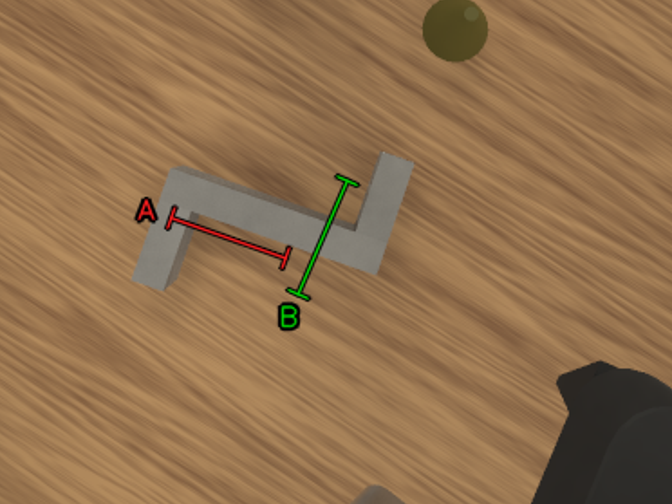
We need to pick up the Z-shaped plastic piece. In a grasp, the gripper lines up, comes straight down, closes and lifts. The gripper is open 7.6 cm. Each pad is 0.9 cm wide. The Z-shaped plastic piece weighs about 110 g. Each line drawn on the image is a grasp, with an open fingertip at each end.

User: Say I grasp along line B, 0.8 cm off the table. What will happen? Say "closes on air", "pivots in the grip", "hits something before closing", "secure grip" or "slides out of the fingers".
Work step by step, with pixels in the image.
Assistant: Open fingertips: (298, 294) and (347, 180)
Way in: clear.
The fingers overlap it by 1.8 cm from their tips.
Width at the pads: 2.0 cm
Once gripped, the pads press on it head-on.
Weight: about 110 g
Center of mass: (276, 218), 3.1 cm horizontally from the middle of where it's gripped
The pads can hold that.
Answer: secure grip
